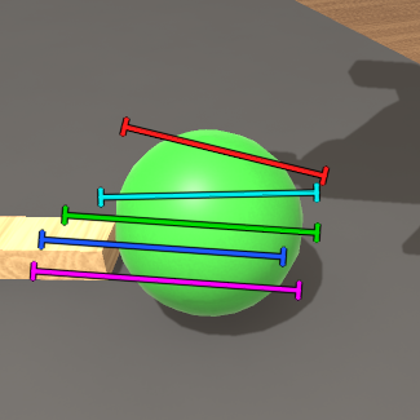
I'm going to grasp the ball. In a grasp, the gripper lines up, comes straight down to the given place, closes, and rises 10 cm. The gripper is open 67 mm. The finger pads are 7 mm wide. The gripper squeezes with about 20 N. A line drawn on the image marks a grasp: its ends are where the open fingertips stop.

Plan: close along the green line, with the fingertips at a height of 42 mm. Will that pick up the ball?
No.
